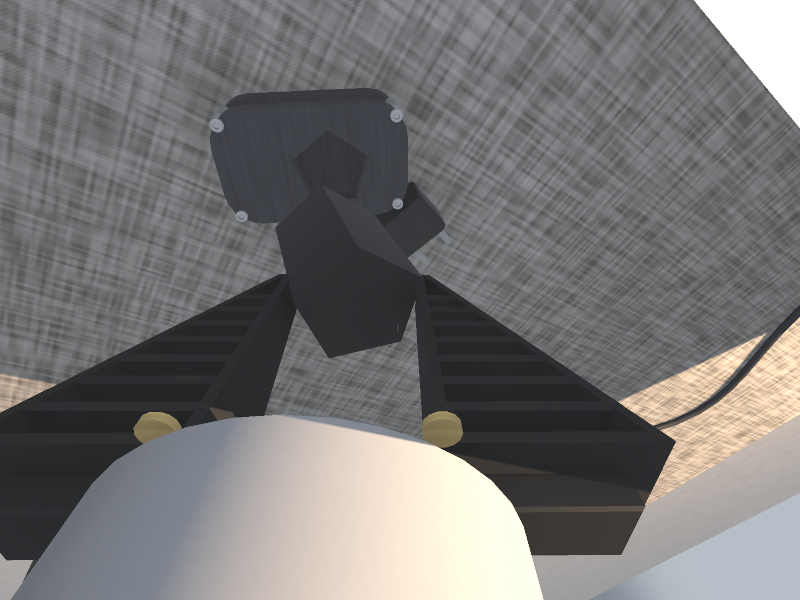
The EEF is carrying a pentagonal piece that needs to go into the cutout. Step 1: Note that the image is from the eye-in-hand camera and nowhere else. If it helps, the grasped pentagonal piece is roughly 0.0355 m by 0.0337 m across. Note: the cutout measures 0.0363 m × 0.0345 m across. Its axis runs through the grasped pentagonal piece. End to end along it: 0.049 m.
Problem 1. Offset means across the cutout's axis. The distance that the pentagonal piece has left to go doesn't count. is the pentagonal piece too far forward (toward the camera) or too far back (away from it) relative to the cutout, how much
too far forward, 1.3 mm
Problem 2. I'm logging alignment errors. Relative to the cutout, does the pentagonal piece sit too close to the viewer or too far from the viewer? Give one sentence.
It sits too close to the viewer.
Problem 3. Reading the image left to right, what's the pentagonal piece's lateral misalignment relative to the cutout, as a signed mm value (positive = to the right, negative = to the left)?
-3.5 mm
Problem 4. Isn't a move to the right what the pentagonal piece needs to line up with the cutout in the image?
Yes
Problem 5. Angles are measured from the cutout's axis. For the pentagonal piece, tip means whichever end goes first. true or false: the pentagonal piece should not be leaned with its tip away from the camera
true
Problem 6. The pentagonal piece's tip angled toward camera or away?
away
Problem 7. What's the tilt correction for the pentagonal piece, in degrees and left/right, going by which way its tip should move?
10.0° right
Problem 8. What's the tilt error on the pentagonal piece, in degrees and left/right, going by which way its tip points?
10.0° left
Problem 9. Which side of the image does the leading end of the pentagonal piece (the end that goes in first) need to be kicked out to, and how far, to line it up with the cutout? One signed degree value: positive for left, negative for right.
-10.0°
